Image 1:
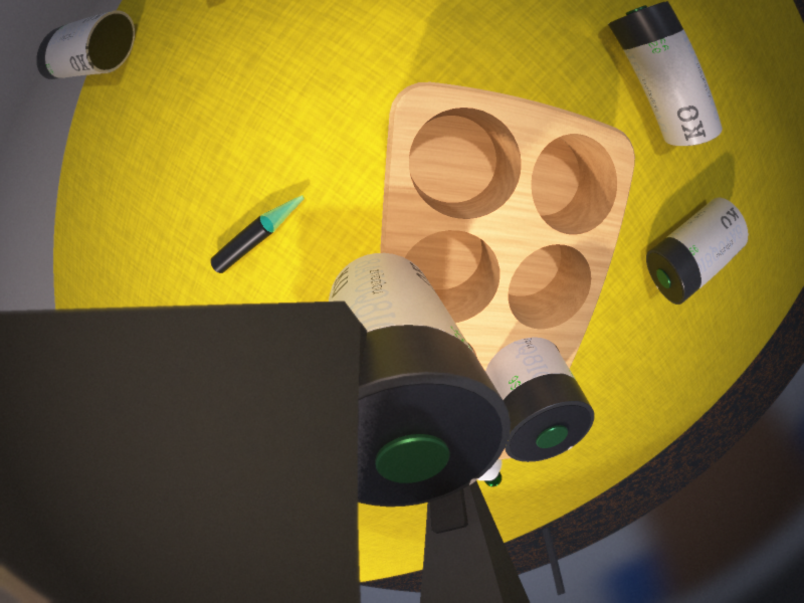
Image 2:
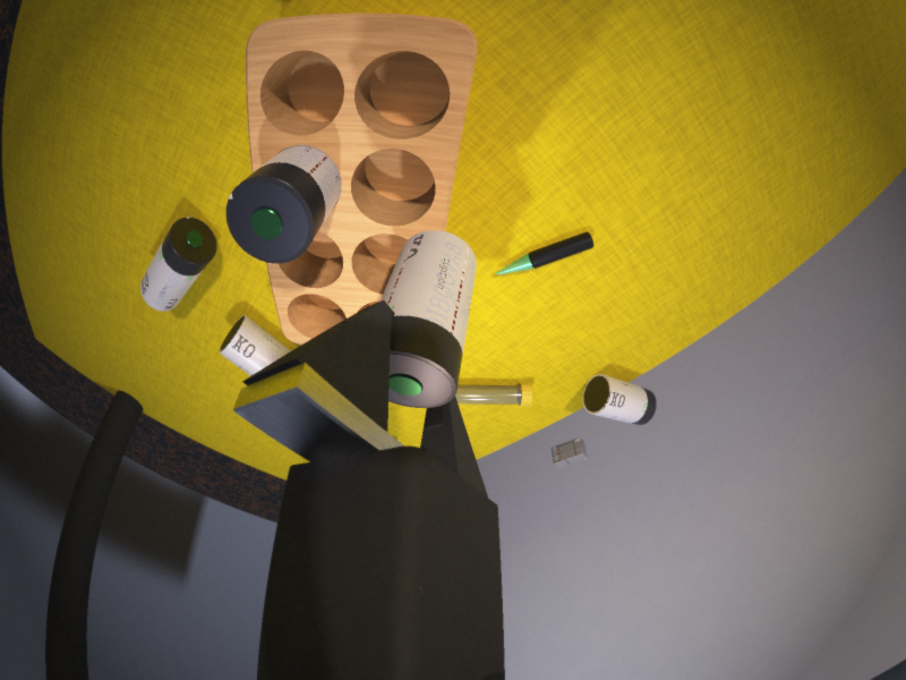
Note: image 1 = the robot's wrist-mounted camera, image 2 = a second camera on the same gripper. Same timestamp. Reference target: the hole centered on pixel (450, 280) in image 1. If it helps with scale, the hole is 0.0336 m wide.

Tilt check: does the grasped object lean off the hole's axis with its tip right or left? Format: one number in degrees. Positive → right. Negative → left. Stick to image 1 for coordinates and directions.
-8.5
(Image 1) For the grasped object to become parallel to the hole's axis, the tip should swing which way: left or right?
right
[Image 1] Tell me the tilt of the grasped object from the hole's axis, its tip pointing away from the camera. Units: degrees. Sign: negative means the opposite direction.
+4.6
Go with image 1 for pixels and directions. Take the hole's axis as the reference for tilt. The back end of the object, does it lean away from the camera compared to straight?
No
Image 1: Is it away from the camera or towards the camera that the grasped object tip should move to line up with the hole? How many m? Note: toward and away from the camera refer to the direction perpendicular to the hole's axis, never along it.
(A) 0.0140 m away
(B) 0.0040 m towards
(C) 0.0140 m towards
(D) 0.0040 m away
B
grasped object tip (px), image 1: (380, 302)
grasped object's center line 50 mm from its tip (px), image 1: (402, 411)
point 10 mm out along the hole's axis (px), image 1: (454, 294)
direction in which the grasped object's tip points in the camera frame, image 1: [-0.14, -0.39, 0.91]
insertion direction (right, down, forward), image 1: [0.00, -0.48, 0.88]
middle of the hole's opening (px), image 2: (387, 266)
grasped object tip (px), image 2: (438, 262)
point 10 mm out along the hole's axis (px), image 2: (384, 279)
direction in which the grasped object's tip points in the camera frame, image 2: [0.14, -0.77, 0.63]
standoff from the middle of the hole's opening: 0.0041 m
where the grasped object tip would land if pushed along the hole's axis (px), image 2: (438, 257)
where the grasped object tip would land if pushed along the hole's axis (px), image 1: (381, 296)
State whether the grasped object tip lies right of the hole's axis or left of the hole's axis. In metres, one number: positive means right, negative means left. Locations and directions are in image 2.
+0.0215
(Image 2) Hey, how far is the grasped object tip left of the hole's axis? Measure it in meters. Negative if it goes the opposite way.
-0.0215
